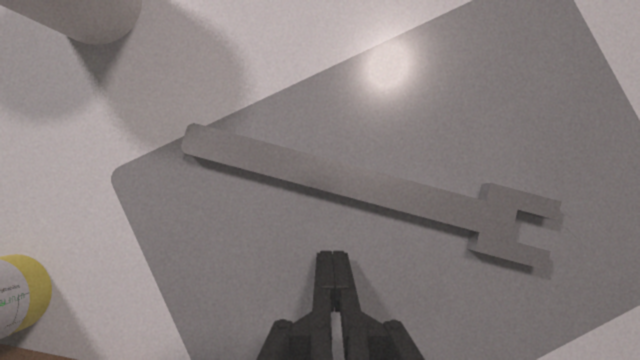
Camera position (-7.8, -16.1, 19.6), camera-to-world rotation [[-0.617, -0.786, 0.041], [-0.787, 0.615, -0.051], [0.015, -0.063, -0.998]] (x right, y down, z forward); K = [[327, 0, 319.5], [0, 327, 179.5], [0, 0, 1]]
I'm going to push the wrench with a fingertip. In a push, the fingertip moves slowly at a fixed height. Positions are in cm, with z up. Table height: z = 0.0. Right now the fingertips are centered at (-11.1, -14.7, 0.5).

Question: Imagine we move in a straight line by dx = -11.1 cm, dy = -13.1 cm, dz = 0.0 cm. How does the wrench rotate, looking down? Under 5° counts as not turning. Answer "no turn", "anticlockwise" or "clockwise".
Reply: no turn
